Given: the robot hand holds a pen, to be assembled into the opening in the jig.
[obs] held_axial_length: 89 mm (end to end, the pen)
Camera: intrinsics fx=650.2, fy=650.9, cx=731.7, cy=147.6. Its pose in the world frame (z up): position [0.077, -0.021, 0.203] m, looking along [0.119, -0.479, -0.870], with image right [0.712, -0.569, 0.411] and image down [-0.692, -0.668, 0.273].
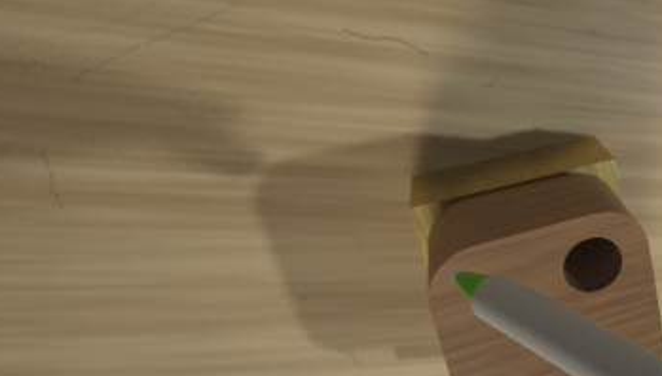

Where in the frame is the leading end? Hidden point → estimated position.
[451, 271]

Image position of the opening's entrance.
[593, 264]

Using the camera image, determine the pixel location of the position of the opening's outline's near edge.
[586, 239]

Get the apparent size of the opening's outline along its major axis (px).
62

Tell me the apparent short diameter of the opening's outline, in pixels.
52

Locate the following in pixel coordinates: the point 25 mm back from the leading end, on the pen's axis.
[518, 310]

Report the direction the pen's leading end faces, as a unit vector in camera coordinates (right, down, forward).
[-0.78, -0.19, 0.60]

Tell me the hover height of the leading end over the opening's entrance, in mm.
5.1

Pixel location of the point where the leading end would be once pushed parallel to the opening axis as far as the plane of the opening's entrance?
[450, 261]

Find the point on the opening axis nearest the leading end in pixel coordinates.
[598, 274]

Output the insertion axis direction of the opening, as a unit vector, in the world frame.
[0.00, 0.00, -1.00]

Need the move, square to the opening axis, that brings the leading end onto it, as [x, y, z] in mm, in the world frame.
[20.0, -25.7, 0.0]

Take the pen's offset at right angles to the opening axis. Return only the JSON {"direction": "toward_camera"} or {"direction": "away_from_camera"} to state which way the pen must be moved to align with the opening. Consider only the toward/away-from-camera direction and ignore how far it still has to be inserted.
{"direction": "away_from_camera"}

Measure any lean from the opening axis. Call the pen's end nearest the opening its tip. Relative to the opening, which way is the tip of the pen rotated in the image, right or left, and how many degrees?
Left, 27 degrees

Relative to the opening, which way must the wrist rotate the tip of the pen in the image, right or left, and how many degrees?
Right, 27 degrees

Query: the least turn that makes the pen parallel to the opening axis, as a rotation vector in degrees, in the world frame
[-17, -21, 0]

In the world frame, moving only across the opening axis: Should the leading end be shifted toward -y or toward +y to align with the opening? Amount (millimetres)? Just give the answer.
25.7 mm -y

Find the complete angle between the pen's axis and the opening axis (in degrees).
27
